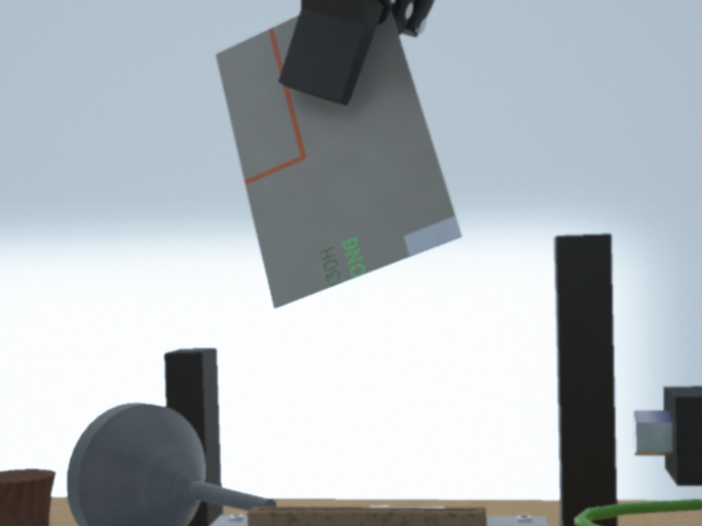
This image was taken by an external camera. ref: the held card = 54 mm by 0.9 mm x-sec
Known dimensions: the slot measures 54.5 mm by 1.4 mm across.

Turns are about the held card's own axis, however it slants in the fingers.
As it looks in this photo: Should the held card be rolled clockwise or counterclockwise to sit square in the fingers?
counterclockwise

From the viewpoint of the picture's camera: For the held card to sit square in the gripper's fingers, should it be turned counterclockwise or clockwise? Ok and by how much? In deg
counterclockwise, 2°
